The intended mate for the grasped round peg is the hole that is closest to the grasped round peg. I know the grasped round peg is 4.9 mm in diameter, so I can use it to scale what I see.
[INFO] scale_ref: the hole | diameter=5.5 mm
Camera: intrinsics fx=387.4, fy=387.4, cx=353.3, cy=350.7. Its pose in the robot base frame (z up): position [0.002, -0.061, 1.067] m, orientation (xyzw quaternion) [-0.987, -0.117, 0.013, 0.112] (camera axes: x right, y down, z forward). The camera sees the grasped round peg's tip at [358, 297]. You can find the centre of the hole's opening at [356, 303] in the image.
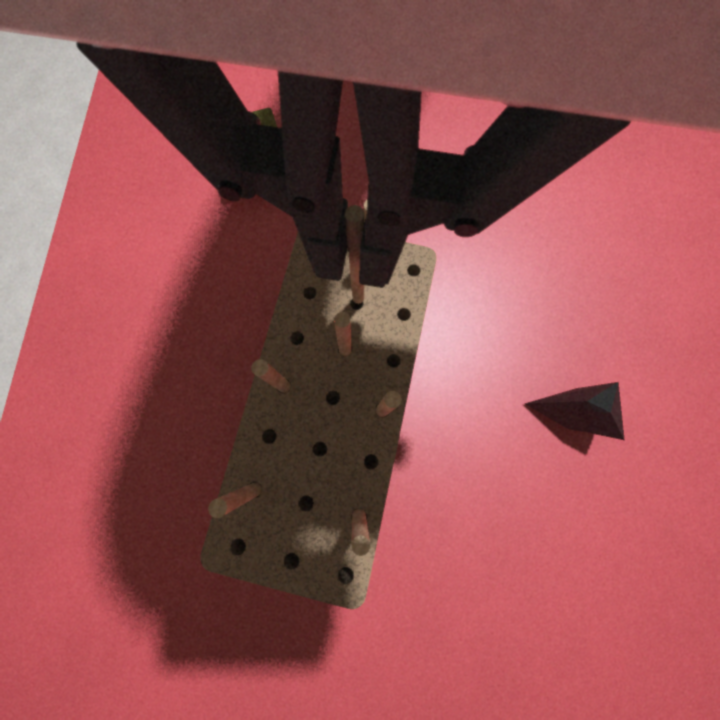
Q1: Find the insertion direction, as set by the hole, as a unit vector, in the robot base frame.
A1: [0.00, 0.00, -1.00]
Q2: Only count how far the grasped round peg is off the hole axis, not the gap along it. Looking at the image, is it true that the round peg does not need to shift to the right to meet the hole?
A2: Yes
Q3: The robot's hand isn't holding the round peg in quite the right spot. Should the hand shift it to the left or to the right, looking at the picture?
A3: It should shift it to the left.
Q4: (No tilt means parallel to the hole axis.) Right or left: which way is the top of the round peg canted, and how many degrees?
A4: Left, 1.7 degrees
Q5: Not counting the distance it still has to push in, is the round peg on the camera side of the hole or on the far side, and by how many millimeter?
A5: On the far side, 1.3 mm.
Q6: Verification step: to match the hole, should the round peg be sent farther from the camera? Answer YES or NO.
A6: NO
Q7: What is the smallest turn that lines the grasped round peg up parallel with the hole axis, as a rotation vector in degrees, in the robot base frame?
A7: [0, 2, 0]
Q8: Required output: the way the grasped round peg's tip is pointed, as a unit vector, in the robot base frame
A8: [0.03, 0.00, -1.00]
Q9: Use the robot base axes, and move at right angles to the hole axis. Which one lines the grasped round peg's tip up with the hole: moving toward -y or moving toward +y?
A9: -y
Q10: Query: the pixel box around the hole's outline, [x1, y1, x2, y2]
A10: [349, 297, 363, 309]
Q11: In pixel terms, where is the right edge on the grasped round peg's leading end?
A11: [364, 297]
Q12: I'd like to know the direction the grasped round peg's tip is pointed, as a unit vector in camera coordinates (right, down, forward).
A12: [0.03, 0.23, 0.97]
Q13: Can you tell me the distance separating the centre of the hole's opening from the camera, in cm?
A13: 15.7 cm
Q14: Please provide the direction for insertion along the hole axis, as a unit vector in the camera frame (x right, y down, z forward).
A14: [0.00, 0.22, 0.97]
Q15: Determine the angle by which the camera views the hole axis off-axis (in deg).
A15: 19.9°
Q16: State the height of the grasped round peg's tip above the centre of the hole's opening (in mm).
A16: 3.4 mm
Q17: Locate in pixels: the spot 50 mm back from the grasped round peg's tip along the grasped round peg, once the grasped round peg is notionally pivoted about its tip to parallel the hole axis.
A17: [360, 230]
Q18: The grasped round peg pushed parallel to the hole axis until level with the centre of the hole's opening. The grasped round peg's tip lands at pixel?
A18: [358, 300]
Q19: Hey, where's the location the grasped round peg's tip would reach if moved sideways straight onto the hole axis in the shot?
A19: [356, 300]
